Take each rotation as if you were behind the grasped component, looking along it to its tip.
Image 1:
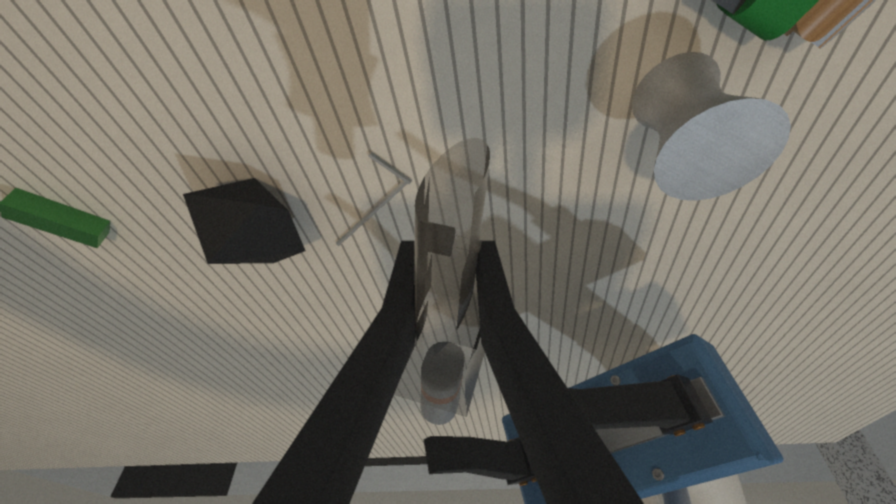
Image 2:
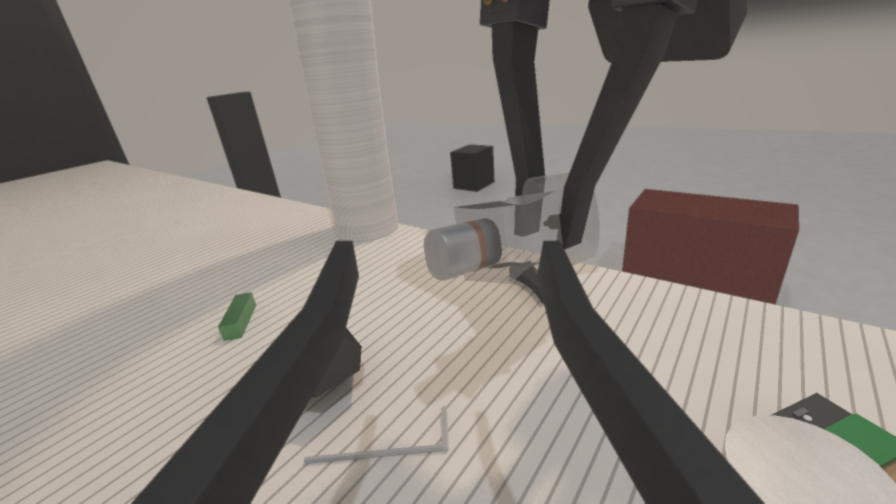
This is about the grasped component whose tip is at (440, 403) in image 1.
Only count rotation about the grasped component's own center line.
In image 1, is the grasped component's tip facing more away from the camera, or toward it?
Away
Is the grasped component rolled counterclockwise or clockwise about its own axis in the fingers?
Clockwise
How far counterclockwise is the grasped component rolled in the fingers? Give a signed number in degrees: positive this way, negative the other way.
-17
